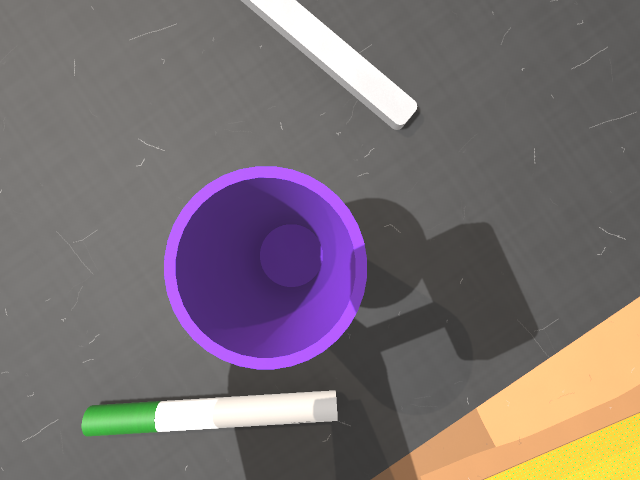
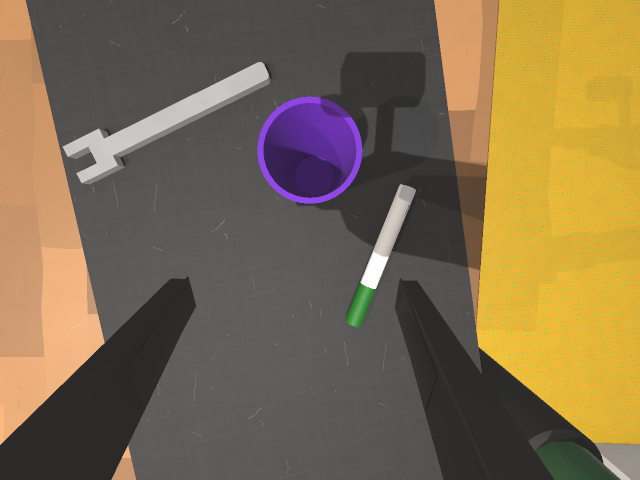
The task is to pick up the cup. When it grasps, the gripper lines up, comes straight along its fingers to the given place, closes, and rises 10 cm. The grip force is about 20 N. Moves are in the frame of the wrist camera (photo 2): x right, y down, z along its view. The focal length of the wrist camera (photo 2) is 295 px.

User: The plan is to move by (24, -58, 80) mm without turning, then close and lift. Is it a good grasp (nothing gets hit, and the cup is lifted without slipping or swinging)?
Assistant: No

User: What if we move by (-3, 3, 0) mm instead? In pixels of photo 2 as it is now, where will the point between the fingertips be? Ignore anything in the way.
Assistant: (287, 300)

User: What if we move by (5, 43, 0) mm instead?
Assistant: (308, 404)

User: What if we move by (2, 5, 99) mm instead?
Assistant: (309, 275)

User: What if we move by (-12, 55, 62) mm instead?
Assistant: (283, 367)
